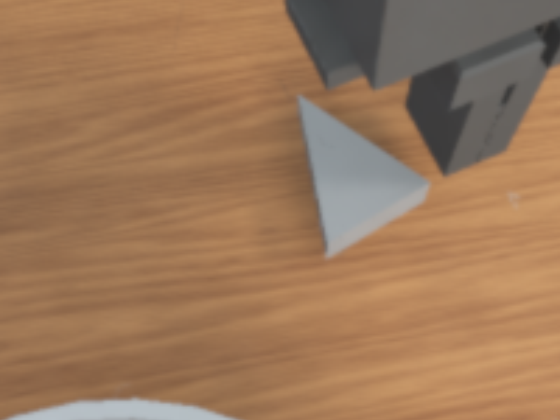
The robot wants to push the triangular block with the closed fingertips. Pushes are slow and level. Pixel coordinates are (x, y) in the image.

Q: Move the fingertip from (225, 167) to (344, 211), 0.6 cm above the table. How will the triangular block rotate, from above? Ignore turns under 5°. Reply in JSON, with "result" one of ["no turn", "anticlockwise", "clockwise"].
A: {"result": "anticlockwise"}
